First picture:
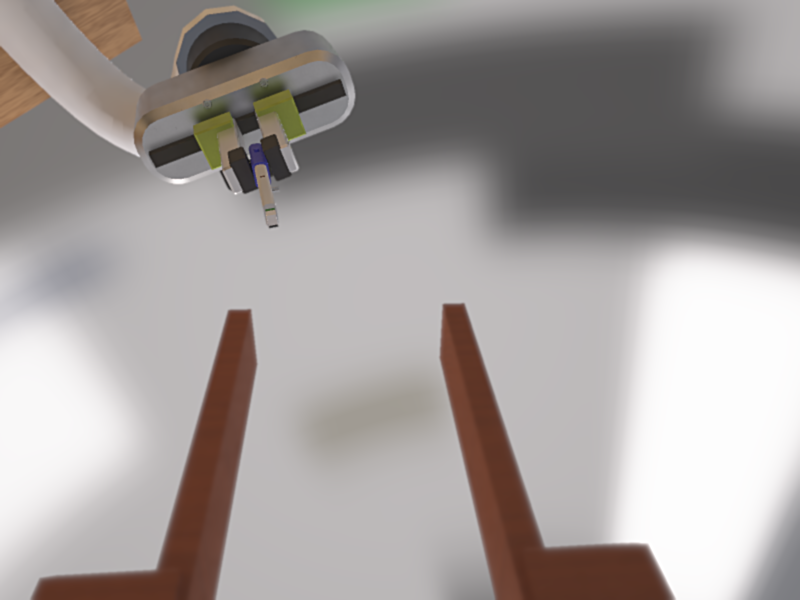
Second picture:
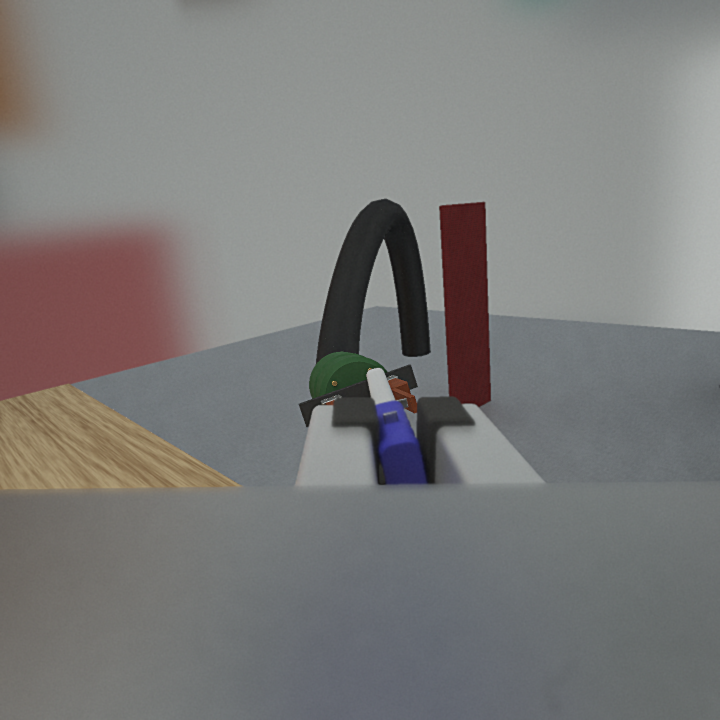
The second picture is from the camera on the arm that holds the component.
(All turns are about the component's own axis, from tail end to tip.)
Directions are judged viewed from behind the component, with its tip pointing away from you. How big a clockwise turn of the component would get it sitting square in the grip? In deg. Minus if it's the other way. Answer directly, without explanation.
+12
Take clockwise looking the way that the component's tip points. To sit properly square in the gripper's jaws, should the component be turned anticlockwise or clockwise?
clockwise
